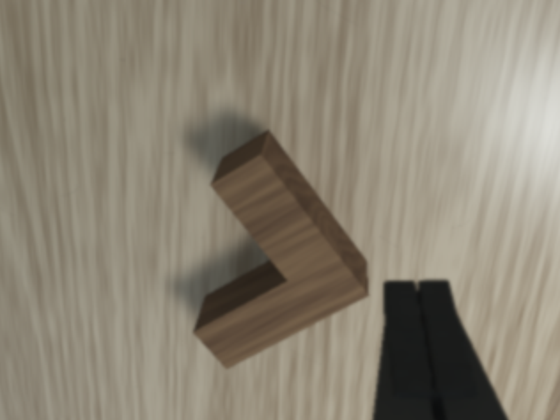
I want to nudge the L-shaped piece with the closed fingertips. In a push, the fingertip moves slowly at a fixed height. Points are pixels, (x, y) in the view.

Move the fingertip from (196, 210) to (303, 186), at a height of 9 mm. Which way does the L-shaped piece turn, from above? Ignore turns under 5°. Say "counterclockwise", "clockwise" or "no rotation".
clockwise
